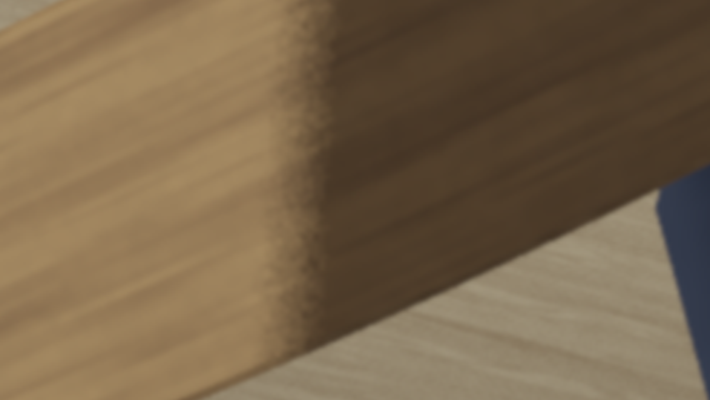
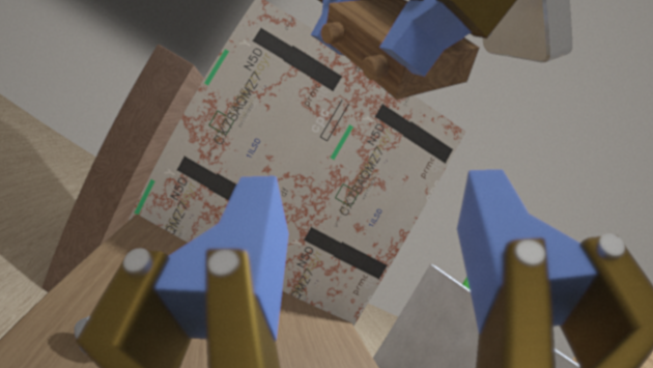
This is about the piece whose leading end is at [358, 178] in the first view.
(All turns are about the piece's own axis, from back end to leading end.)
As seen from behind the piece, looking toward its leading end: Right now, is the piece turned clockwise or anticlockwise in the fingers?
Anticlockwise
